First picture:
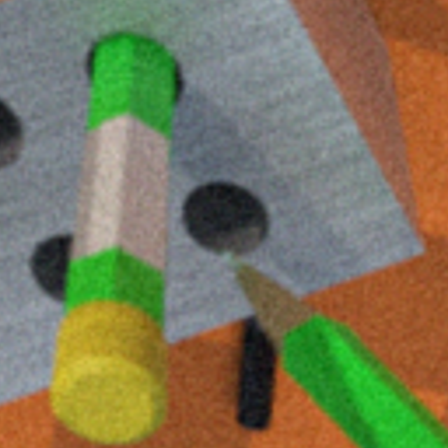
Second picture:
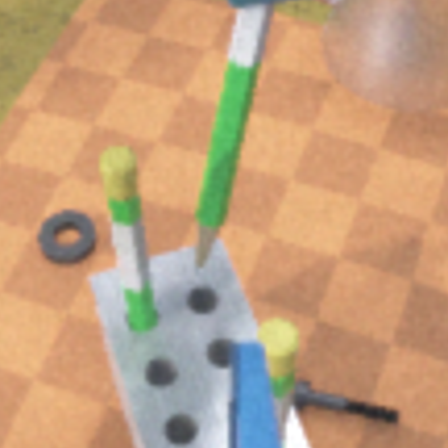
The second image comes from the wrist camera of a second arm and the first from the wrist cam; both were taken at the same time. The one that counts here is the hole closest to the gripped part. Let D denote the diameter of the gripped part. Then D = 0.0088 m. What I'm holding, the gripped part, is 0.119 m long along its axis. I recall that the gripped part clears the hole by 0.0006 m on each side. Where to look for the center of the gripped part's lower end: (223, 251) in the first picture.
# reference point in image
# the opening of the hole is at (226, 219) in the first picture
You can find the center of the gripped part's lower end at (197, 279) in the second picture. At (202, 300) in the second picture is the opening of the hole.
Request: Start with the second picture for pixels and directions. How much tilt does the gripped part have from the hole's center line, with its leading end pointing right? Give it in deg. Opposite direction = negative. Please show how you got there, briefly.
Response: Leading end at (197, 279)
50 mm back along its center line: (231, 119)
If it were straight, that would be at (190, 170)
The difference has a component of 45.4 px right
At about 3.91 px/mm, that's 45.4 / 3.91 = 11.6 mm
Its back end leans asin(11.6 / 50) = 13° that way, so its leading end points left
So: -13
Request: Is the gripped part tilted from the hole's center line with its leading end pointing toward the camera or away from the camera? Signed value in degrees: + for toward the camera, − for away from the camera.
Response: 27
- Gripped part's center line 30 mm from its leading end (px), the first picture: (367, 401)
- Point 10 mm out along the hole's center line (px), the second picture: (201, 282)
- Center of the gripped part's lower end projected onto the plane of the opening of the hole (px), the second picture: (198, 300)
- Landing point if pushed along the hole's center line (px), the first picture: (223, 209)
